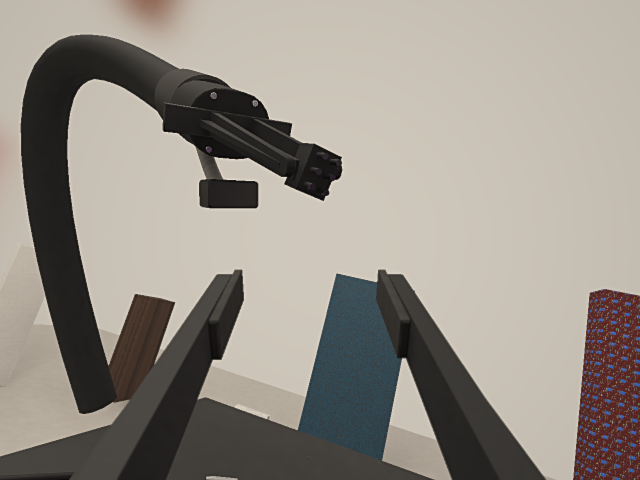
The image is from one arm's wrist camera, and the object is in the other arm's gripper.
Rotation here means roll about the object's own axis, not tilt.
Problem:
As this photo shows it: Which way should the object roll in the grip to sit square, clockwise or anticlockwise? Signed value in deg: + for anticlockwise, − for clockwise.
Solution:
18
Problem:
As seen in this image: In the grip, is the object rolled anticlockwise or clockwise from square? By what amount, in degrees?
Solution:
Clockwise, 18 deg
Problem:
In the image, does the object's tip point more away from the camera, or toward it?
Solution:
Toward
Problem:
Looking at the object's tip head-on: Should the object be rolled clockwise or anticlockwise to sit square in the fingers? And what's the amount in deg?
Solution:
Anticlockwise, 18 deg
